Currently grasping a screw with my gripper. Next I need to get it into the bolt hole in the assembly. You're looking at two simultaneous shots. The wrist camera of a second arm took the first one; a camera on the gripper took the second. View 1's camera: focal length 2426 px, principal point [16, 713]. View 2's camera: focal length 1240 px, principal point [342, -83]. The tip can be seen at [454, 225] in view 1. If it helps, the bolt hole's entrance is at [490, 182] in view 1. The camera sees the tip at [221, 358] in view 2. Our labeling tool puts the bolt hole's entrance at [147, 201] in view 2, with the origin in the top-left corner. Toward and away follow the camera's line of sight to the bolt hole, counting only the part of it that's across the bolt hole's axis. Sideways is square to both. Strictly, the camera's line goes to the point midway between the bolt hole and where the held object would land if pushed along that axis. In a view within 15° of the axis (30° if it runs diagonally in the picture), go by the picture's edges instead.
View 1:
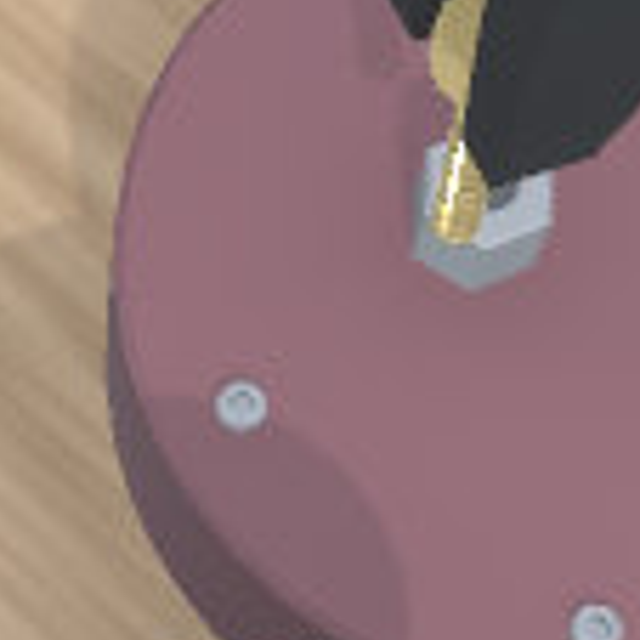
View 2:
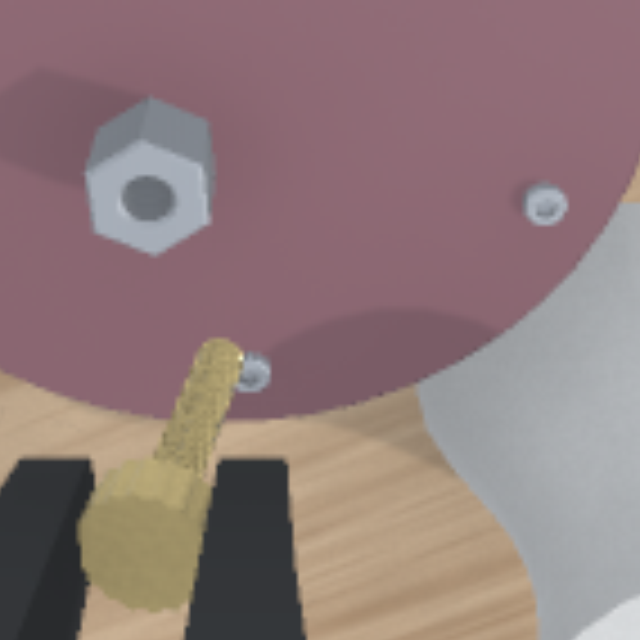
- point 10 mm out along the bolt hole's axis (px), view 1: [513, 121]
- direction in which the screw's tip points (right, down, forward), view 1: [0.00, 0.46, 0.89]
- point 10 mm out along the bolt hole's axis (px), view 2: [132, 270]
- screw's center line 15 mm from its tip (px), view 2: [171, 484]
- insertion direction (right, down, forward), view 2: [-0.03, -0.34, 0.94]
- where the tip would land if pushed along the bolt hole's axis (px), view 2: [228, 279]
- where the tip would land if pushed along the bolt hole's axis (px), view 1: [433, 286]
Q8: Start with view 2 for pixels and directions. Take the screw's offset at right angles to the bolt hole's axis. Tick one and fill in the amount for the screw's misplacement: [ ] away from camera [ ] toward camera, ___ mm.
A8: Away from camera, 7 mm
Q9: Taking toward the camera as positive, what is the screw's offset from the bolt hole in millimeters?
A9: -7 mm
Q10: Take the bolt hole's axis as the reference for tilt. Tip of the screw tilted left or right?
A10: Right
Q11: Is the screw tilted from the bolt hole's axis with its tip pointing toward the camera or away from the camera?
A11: away
